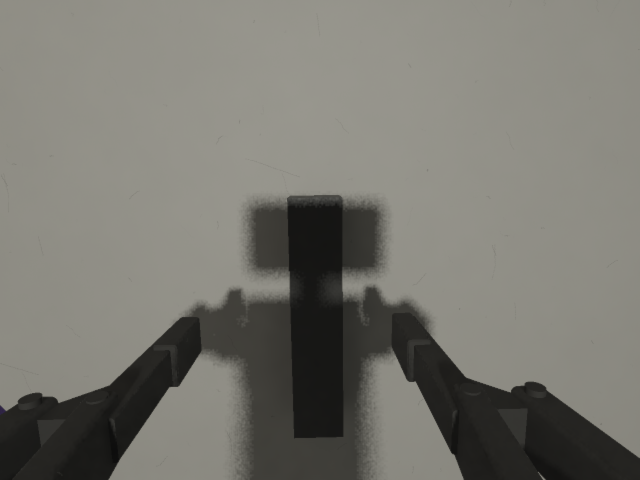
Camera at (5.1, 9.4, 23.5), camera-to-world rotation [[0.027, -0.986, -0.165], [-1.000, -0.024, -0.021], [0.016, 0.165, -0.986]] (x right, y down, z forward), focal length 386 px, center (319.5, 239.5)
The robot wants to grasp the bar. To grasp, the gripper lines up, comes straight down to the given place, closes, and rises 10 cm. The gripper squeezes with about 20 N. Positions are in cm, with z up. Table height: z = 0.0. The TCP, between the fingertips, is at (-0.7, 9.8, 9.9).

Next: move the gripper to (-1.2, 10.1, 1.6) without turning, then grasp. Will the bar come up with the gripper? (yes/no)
yes
